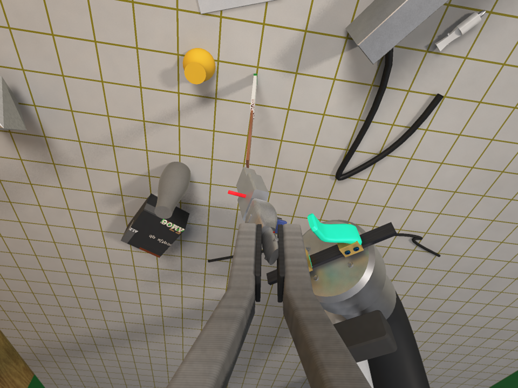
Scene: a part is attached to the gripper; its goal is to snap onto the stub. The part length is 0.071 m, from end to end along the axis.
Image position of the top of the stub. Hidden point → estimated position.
(247, 164)
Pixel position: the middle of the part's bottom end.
(245, 177)
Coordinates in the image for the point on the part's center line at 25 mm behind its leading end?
(253, 198)
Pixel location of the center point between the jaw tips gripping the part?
(269, 238)
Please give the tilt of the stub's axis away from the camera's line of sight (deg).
35.2
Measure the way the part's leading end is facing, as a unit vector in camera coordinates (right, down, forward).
[-0.19, -0.46, 0.87]
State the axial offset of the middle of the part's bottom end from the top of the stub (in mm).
15
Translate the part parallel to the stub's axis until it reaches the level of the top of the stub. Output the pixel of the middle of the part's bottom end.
(246, 162)
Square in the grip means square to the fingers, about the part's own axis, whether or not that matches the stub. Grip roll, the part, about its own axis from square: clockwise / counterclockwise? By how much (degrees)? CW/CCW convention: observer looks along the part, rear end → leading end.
21.1° clockwise
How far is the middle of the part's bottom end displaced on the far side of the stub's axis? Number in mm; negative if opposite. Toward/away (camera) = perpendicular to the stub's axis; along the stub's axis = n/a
-1
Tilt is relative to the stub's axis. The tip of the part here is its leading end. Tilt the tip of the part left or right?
Right
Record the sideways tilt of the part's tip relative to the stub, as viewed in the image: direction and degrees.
Left, 11.1°
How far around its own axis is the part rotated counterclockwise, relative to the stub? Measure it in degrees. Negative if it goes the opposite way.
-22.4
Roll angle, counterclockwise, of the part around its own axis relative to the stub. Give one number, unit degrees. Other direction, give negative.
-22.4
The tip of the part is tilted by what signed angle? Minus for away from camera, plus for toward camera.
-13.5°
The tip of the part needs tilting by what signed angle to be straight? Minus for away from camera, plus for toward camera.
+13.5°
